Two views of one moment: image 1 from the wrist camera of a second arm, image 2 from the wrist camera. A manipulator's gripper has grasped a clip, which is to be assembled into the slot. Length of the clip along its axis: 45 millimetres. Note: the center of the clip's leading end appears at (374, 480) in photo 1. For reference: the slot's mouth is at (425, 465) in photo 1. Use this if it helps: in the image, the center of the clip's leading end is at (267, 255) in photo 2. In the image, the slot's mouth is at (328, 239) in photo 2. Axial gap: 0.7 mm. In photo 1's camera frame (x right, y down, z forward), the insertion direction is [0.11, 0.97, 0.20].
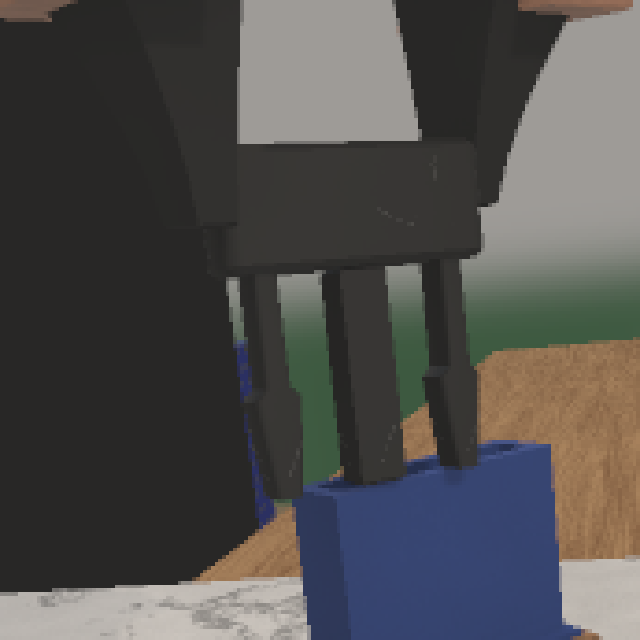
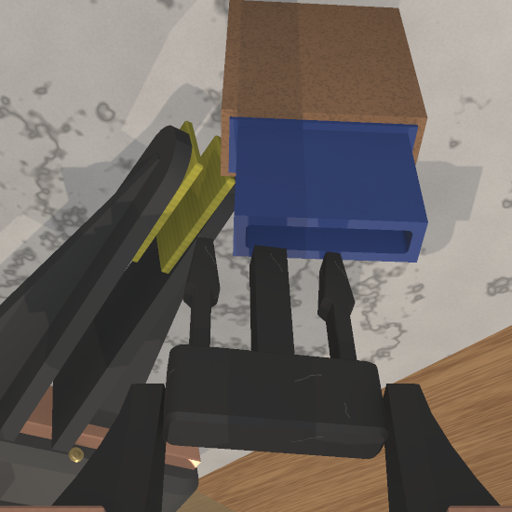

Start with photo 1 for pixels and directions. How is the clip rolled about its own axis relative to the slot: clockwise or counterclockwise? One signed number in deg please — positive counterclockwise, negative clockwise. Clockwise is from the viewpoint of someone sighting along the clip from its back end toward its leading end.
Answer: -8

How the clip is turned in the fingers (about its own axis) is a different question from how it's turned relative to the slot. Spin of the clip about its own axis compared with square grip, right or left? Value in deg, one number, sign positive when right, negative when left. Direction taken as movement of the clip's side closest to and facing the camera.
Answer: -11

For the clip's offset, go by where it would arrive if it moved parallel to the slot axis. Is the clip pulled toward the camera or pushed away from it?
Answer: pulled

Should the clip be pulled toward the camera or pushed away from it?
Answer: pushed

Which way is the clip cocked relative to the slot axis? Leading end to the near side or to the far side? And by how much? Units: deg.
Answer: Near side, 3°

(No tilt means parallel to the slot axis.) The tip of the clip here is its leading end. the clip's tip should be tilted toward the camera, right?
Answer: no
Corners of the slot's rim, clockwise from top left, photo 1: (314, 486), (497, 443), (527, 446), (340, 491)
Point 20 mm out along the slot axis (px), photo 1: (412, 332)
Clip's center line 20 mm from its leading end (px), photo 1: (359, 338)
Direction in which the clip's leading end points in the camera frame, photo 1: [0.11, 0.98, 0.15]
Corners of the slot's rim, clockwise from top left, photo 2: (245, 224), (413, 230), (407, 254), (244, 248)
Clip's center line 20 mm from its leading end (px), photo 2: (271, 326)
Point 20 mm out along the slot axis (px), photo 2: (334, 312)
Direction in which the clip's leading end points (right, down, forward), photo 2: [-0.04, -0.68, 0.73]
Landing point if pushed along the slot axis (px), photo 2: (267, 253)
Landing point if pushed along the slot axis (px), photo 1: (375, 485)

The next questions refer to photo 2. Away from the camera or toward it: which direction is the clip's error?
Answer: Away from the camera.

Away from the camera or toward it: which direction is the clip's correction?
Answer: Toward the camera.
